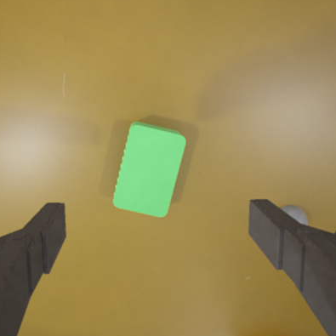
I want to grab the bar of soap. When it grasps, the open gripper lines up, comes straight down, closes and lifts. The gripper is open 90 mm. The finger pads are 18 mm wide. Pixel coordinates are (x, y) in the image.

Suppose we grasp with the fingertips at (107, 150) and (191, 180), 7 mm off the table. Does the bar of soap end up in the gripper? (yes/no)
yes
